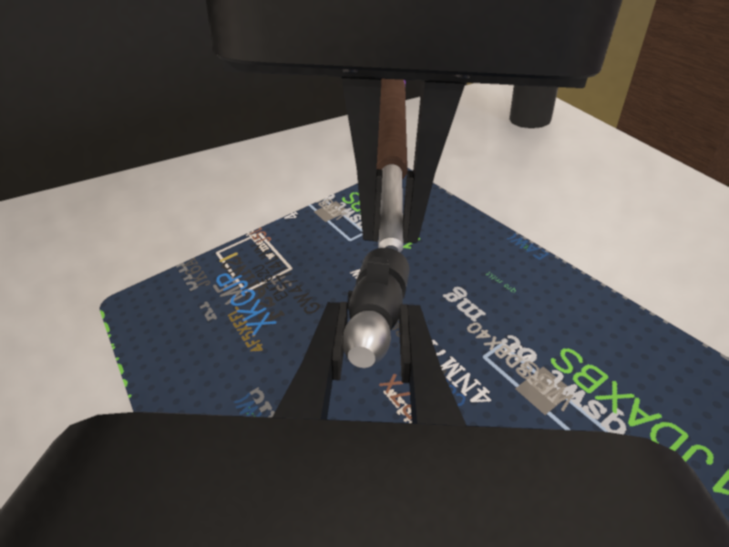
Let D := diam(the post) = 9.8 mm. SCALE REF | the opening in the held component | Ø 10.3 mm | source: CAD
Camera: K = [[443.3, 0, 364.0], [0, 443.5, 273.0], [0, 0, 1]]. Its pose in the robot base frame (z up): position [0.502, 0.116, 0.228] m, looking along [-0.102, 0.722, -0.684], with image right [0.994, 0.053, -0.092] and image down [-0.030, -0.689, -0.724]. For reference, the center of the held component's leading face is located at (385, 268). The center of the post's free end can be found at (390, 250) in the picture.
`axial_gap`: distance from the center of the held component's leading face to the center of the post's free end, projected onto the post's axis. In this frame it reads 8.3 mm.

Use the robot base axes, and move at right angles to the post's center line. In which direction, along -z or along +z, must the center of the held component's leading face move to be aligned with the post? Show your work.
Move right ≈ 1.9 mm, along [1.00, 0.01, -0.06]
Move to the far side ≈ -1.4 mm, along [-0.06, 0.10, -0.99]
z: 1.9 × -0.06 + -1.4 × -0.99 = 1.3 mm
So: +z
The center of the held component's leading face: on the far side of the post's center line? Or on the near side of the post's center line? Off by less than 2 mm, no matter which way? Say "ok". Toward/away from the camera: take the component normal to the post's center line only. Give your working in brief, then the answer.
Leading end at (385, 268), post at (390, 250)
Gap along the axis ≈ 8.3 mm
Pushed straight on, it lands at (386, 252)
Its miss has a component of 2.4 px to the far side
Scale that way ≈ 1.73 px/mm
Offset = 2.4 / 1.73 = 1.4 mm
So: ok
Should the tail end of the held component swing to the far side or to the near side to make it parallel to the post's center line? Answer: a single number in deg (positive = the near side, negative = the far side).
-18
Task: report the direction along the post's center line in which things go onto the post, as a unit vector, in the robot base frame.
[0.00, 1.00, 0.10]
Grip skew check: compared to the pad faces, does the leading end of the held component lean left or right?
right
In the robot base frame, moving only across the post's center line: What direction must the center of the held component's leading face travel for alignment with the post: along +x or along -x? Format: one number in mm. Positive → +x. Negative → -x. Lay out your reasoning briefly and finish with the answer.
Move right ≈ 1.9 mm, along [1.00, 0.01, -0.06]
Move to the far side ≈ -1.4 mm, along [-0.06, 0.10, -0.99]
x: 1.9 × 1.0 + -1.4 × -0.06 = 2.0 mm
So: 2.0
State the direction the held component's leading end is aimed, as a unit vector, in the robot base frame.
[0.11, 0.97, -0.22]
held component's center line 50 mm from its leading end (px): (362, 353)
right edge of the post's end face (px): (398, 250)
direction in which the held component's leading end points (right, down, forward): [0.18, -0.51, 0.84]
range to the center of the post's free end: 17.8 cm
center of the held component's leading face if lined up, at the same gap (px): (390, 265)
